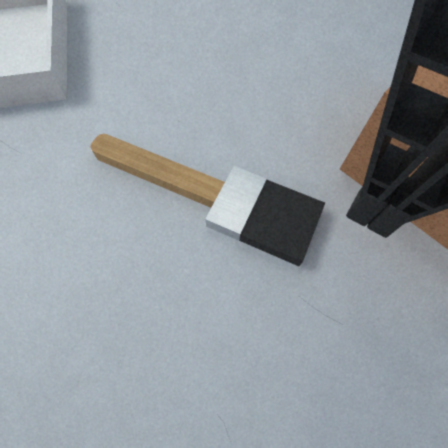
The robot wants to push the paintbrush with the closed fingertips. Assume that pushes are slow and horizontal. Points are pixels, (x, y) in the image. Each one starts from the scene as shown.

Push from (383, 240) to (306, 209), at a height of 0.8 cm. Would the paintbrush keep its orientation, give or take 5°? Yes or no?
Yes

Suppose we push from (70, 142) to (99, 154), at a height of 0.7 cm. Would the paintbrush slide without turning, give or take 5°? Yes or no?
Yes

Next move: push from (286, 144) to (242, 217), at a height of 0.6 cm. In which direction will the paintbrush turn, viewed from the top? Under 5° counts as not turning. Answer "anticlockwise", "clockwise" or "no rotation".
clockwise

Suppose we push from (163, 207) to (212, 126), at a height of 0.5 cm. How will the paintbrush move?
It slides, and turns clockwise by about 45° (seen from above).

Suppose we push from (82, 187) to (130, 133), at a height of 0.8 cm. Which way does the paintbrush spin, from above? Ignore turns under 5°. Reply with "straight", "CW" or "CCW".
CW

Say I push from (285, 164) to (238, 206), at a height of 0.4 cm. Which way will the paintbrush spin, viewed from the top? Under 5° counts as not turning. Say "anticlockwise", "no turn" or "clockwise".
clockwise

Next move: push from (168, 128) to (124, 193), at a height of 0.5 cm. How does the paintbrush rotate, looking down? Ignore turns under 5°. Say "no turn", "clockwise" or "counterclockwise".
counterclockwise

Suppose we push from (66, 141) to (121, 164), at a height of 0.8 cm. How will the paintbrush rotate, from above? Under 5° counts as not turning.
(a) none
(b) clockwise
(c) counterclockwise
a

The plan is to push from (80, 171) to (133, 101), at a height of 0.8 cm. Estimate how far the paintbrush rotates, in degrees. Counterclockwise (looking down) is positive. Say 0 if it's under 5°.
-28

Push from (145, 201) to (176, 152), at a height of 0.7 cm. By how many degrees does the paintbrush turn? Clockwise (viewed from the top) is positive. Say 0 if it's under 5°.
24

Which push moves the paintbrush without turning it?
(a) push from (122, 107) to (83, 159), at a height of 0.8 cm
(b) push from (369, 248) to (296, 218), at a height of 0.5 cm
(b)
